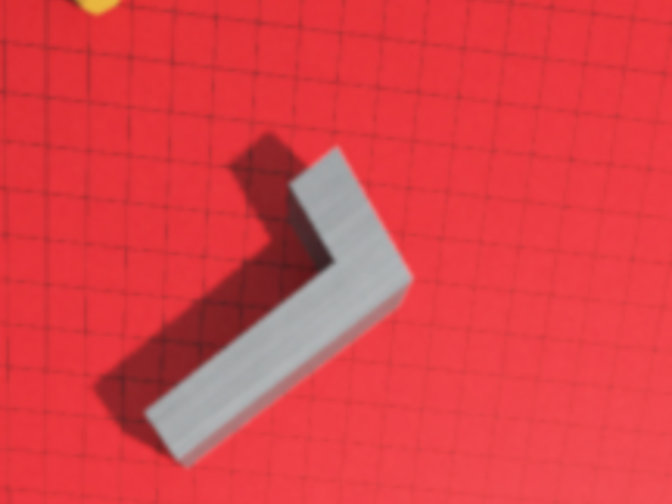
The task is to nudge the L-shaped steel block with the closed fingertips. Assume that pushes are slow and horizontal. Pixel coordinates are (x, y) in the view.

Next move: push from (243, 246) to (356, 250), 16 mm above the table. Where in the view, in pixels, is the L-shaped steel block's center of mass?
(288, 329)

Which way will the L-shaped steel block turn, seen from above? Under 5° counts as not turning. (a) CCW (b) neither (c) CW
c
